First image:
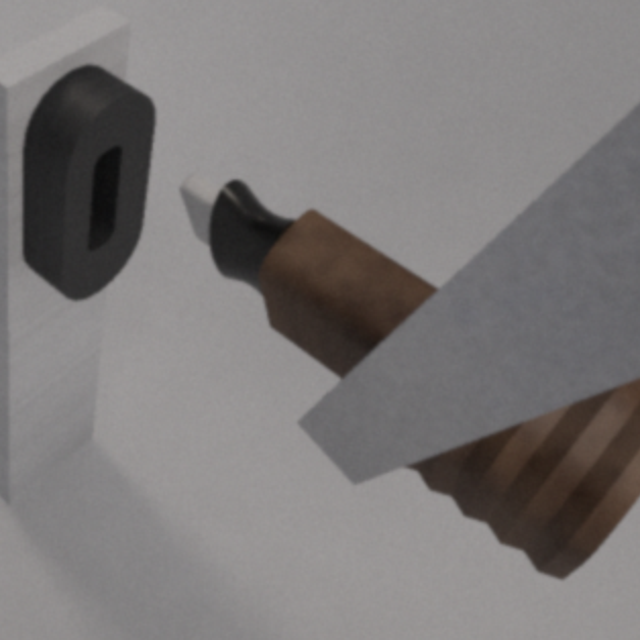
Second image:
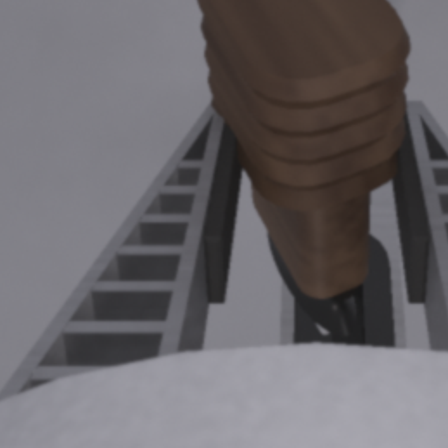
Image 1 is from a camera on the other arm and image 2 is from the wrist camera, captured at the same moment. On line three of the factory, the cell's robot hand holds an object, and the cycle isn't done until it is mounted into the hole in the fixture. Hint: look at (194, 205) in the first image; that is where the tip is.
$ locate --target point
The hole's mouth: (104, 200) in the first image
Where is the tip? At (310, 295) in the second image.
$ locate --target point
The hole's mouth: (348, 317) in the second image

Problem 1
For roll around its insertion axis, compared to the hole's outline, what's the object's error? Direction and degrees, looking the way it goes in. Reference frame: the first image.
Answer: Counterclockwise 25°
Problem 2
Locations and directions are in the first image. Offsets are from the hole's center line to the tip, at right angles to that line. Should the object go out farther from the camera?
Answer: No
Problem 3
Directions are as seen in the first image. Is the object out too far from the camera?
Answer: Yes
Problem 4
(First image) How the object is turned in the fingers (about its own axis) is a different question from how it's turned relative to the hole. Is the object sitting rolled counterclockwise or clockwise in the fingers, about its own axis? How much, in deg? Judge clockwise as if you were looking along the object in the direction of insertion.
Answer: counterclockwise, 25 degrees
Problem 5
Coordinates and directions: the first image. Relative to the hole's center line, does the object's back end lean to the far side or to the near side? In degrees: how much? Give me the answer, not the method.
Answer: far side, 2 degrees
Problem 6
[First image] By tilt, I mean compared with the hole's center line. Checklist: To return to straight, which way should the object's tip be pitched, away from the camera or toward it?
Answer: The tip should be pitched 2° away from the camera.
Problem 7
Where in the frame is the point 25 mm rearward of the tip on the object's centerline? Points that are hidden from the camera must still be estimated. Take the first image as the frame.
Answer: (345, 308)
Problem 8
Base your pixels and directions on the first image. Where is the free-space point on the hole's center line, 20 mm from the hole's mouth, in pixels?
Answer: (211, 276)
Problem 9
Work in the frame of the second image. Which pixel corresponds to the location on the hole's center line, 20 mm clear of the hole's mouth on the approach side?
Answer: (350, 250)
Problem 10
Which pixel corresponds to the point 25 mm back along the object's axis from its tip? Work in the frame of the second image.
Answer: (307, 196)
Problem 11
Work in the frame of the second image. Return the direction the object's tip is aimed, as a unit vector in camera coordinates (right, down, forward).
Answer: [0.02, 0.72, 0.70]
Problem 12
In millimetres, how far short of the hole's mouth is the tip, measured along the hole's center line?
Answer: 11.0 mm
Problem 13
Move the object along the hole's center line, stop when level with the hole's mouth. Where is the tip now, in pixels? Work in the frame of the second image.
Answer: (311, 330)
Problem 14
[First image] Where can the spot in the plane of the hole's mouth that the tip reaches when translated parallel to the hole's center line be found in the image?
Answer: (137, 166)
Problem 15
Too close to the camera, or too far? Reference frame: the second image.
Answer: Too close.
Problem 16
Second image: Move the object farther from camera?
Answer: Yes
